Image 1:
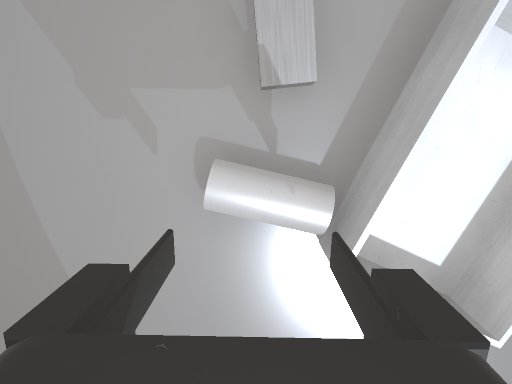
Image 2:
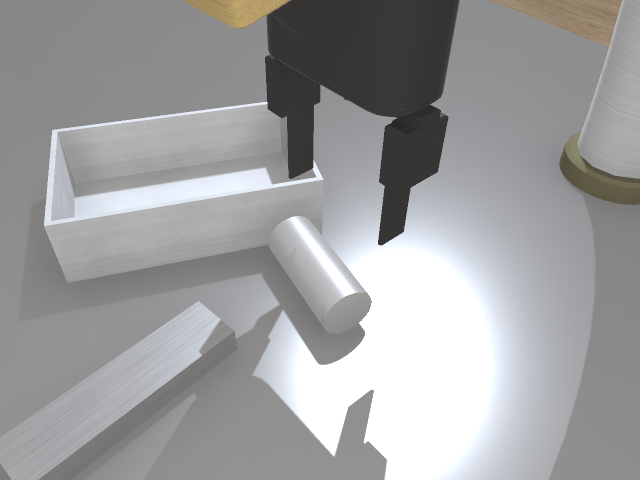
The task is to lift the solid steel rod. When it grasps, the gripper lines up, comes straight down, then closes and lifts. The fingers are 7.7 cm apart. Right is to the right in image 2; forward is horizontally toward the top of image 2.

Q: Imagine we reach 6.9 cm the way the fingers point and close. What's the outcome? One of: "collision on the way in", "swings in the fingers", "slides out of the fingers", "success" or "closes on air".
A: collision on the way in
